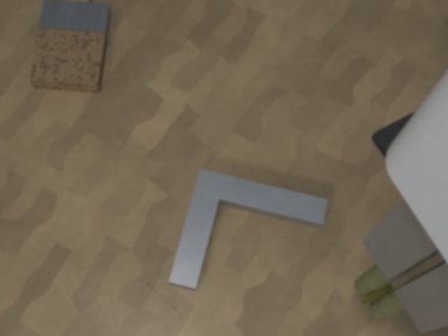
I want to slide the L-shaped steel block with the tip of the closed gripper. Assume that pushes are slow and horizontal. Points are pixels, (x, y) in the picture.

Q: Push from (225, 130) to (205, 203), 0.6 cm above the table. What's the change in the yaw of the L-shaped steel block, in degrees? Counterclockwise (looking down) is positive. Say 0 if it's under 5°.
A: 26
